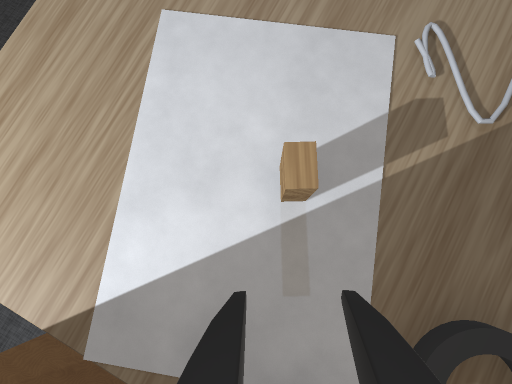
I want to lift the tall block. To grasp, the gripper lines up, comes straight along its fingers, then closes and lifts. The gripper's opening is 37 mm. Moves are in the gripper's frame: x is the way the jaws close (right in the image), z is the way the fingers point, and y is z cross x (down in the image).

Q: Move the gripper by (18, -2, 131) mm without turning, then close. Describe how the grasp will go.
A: It's held firmly, and lifts cleanly.
